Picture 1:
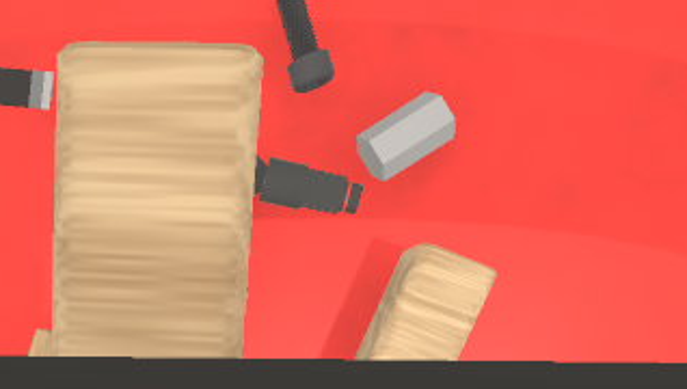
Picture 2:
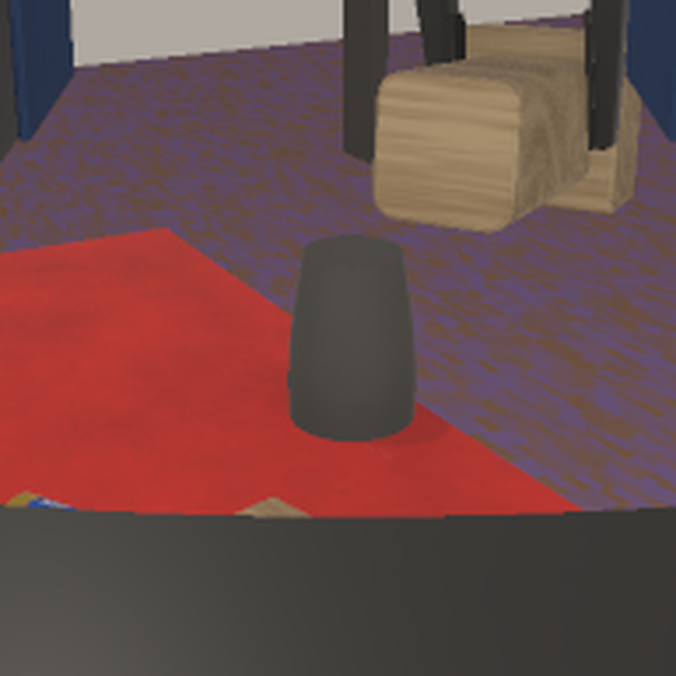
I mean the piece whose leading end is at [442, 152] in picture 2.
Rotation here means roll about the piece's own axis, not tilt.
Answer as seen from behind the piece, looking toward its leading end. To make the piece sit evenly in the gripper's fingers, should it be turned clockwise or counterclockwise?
Clockwise

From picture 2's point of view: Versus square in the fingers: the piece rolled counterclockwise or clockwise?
Clockwise
